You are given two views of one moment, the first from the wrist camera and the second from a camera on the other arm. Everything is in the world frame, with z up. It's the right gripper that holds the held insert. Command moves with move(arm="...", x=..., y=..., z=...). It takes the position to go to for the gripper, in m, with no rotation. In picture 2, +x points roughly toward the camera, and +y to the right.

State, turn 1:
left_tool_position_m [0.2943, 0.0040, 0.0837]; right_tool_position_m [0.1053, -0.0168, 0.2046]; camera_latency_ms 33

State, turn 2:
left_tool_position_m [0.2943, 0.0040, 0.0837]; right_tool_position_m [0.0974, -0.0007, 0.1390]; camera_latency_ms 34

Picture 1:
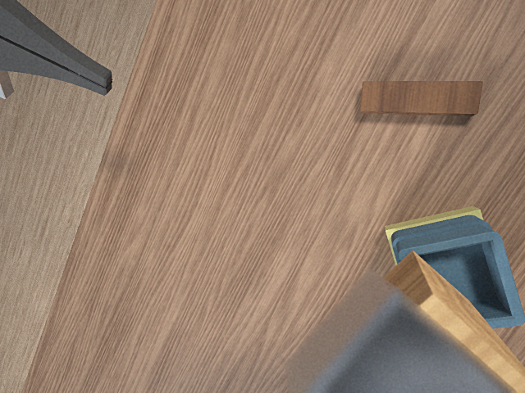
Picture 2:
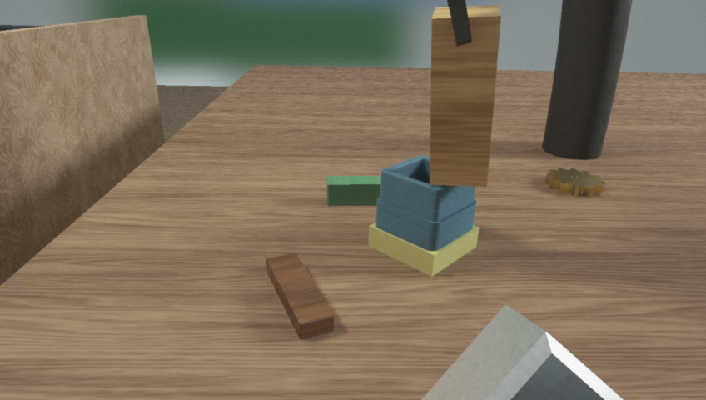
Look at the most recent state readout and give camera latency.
34 ms

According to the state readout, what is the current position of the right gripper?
[0.0974, -0.0007, 0.1390]

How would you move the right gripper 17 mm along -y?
move(arm="right", x=0.0974, y=-0.0177, z=0.1390)
